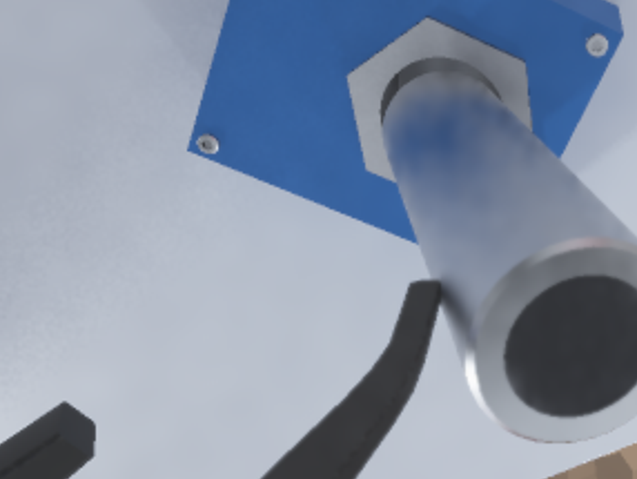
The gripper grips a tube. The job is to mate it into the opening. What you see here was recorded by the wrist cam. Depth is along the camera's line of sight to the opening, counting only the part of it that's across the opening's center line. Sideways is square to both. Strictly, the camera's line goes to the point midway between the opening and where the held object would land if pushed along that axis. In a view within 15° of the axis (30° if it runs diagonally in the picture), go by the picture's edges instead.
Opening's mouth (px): (442, 118)
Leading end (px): (445, 132)
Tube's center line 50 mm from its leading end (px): (482, 191)
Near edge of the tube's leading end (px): (464, 73)
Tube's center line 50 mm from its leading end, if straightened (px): (413, 215)
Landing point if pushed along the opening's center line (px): (448, 122)
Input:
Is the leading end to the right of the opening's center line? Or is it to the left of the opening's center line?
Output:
Right
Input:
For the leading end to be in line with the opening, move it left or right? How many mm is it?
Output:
Left, 2.0 mm
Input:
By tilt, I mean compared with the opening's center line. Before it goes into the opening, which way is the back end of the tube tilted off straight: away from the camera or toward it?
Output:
The back end is tilted 13° toward the camera.
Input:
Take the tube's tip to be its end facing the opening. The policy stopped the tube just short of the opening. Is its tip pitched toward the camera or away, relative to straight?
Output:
Its tip is pitched away from the camera.
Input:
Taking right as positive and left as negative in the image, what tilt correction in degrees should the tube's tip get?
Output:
14°
